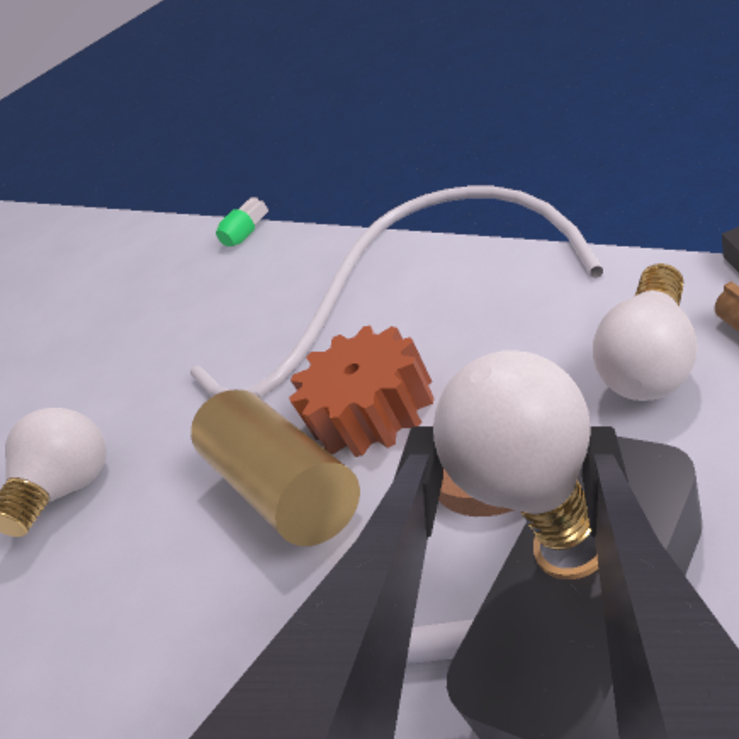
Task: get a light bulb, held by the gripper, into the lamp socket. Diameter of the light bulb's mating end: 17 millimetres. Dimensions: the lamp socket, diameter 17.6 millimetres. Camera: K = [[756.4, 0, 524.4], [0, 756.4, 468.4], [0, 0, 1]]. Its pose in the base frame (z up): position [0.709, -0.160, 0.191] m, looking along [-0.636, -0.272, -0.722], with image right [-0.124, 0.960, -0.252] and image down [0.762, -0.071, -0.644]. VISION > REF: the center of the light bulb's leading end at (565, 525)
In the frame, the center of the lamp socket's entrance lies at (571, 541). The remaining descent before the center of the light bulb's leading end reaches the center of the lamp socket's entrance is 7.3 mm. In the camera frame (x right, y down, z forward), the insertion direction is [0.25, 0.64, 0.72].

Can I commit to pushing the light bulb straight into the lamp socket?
No. Swing the light bulb's tail end 6 degrees right, pivoting on its lower end. Then slide it straight in.

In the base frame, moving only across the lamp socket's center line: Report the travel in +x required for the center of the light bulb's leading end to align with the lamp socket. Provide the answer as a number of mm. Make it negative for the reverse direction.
0

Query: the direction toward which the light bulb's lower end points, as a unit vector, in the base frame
[-0.01, 0.11, -0.99]

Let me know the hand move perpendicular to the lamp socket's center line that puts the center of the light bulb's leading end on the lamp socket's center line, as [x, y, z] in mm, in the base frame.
[0.1, 0.0, 0.0]
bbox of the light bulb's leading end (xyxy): [538, 501, 593, 549]
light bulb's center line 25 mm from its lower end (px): (532, 465)
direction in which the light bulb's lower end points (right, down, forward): [0.36, 0.62, 0.69]
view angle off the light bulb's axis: 41 degrees
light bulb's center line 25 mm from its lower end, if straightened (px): (543, 463)
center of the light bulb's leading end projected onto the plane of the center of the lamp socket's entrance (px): (571, 540)
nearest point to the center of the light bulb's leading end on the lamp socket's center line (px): (565, 525)
